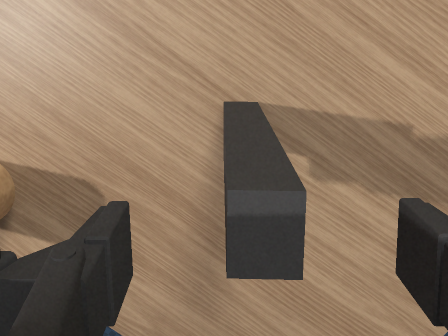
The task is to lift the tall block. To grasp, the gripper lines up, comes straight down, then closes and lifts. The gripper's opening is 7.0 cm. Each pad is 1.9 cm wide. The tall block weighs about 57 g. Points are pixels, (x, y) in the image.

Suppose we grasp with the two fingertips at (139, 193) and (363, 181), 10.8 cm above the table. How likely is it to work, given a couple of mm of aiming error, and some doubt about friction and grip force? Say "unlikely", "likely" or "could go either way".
likely
